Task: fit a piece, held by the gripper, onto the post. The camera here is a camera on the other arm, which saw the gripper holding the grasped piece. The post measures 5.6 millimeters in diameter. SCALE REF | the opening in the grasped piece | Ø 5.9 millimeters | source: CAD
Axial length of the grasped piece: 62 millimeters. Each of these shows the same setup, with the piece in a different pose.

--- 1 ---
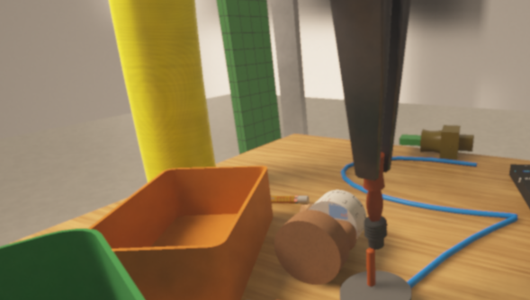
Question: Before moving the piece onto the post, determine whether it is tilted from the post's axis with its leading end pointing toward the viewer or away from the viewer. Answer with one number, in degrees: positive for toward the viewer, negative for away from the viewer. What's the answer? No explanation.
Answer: -4.9
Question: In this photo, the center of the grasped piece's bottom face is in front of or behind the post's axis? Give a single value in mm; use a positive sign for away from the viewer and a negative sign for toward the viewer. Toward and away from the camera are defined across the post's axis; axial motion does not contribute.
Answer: 3.9
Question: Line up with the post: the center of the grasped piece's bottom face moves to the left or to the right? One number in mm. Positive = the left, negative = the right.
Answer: 3.5

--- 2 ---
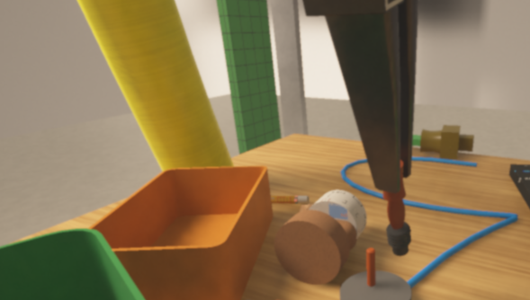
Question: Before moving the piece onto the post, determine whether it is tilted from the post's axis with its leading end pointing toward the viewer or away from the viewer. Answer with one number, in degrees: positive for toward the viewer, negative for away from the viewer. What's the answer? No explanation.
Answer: -11.6
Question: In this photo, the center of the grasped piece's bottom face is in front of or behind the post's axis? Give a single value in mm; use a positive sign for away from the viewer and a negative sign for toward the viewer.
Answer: -3.5
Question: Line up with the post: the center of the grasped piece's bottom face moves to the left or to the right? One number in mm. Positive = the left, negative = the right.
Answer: 18.6

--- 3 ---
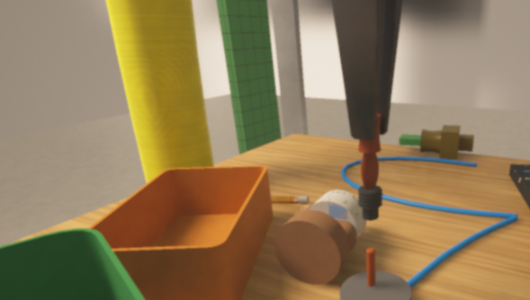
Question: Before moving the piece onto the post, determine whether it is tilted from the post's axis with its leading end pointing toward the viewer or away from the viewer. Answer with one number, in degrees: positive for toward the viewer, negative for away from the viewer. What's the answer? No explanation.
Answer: 0.0
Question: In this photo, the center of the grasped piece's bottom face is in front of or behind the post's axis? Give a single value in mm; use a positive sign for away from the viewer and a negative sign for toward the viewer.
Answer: 0.0
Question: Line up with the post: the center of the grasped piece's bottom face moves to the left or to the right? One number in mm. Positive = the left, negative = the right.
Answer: 0.0

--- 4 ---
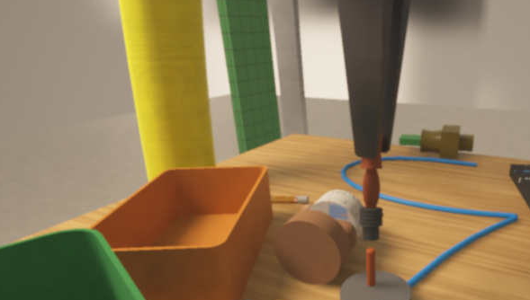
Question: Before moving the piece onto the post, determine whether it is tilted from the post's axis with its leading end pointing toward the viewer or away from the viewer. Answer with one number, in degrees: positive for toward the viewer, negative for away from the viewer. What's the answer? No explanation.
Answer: 16.7
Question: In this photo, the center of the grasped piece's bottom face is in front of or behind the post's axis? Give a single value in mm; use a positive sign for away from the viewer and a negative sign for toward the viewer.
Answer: -7.7
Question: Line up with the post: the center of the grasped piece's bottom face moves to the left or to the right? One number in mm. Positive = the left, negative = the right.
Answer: 0.1

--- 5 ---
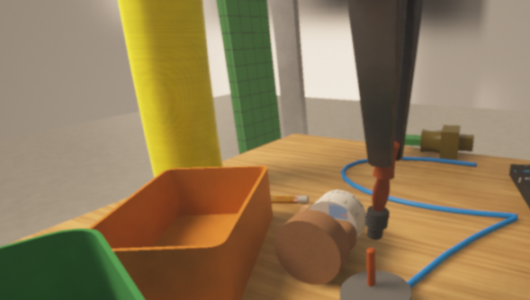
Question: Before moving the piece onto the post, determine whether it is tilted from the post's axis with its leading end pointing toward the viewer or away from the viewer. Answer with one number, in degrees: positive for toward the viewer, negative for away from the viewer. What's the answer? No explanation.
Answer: -3.7
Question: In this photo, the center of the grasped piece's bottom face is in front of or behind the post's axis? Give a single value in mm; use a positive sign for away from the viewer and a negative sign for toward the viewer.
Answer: 4.9
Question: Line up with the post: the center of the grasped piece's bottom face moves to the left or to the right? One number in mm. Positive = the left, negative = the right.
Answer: 2.4

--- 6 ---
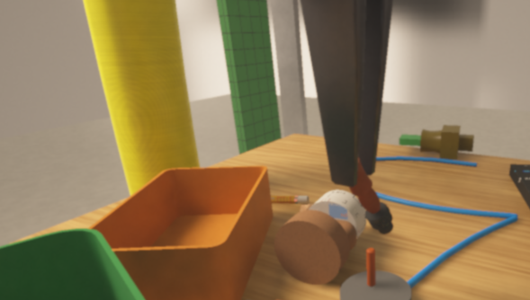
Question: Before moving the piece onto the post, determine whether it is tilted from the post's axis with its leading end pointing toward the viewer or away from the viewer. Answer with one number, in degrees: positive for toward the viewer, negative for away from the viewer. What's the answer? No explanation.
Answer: -28.0
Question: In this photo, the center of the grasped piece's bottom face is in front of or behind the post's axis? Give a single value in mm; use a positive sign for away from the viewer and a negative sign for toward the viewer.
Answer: 4.0
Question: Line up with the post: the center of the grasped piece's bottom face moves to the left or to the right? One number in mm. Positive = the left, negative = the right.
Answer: 9.5

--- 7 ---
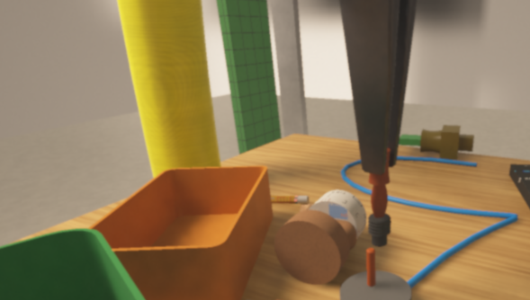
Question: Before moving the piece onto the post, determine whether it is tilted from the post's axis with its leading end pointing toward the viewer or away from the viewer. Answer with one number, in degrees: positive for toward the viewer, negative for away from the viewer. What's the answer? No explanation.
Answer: 0.1
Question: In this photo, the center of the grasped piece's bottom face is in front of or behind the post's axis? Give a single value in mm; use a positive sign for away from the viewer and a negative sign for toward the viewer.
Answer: 5.8
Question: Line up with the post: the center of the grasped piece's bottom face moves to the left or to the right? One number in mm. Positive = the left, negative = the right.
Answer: 5.6

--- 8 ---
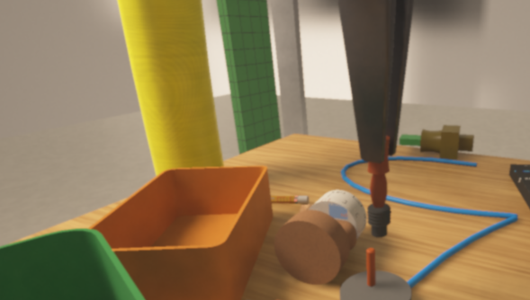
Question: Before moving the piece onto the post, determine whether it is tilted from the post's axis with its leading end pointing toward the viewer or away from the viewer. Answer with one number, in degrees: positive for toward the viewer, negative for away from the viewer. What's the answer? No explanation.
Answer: -0.7
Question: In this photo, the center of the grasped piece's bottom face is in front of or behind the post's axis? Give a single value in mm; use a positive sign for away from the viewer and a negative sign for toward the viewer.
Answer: 3.3
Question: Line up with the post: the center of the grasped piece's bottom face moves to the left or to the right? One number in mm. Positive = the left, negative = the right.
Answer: 5.4
